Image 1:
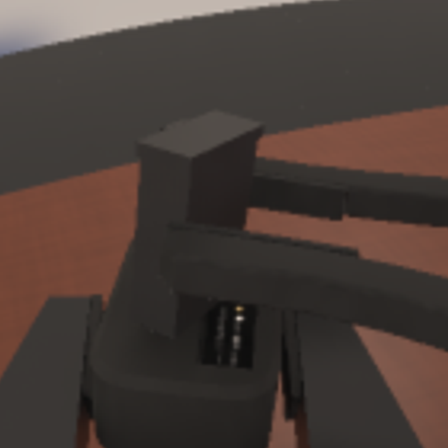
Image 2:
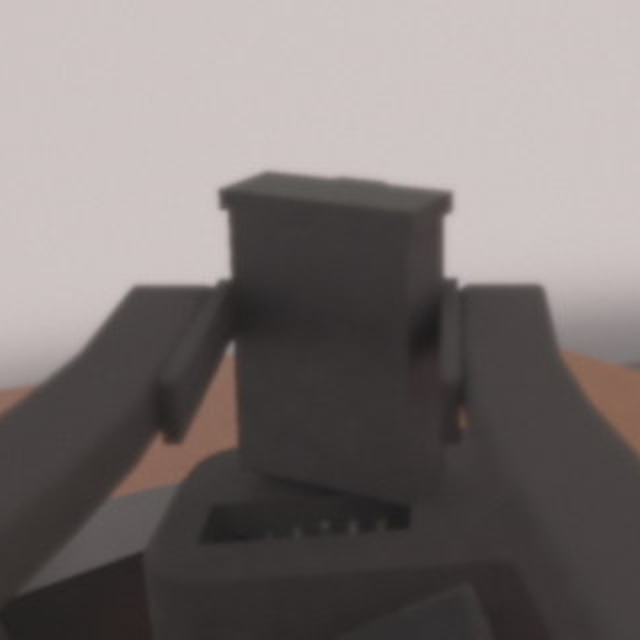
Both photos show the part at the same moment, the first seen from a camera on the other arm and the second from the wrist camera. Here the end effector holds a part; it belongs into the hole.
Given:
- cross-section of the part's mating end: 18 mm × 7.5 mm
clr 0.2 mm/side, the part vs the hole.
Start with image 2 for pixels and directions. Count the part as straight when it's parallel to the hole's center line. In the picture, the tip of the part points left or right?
left
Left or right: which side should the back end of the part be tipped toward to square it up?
Left
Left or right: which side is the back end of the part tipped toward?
Right
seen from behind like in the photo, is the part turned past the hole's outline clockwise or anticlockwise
clockwise
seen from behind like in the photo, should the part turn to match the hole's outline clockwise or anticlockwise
anticlockwise
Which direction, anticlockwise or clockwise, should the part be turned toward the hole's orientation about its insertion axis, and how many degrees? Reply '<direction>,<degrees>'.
anticlockwise,24.9
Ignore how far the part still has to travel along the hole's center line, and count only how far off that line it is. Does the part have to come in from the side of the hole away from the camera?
Yes
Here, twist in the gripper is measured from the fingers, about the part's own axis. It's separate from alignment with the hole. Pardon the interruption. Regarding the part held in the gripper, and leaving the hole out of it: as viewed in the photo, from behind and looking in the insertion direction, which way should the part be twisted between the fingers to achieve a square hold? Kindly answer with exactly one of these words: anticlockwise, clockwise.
anticlockwise
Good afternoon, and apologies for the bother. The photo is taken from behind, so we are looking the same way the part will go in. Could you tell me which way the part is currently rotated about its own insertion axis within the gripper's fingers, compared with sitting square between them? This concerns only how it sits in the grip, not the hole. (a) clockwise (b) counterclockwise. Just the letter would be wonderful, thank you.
a
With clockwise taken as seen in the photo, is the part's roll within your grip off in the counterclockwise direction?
No
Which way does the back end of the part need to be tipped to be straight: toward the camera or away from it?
The back end needs to be tipped away from the camera.
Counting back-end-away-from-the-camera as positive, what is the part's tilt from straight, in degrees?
-3.7 degrees
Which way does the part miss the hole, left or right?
right
